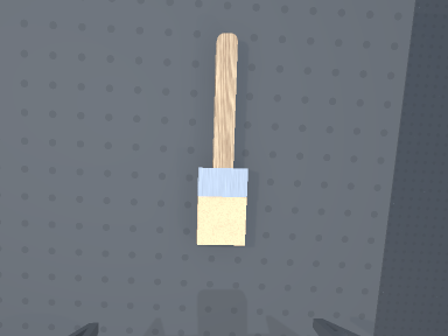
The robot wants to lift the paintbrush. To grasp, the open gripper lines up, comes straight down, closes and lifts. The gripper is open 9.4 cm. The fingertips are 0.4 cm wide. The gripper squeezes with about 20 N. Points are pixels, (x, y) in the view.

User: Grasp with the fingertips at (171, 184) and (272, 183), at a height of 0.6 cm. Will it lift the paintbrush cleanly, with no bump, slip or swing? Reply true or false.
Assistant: true
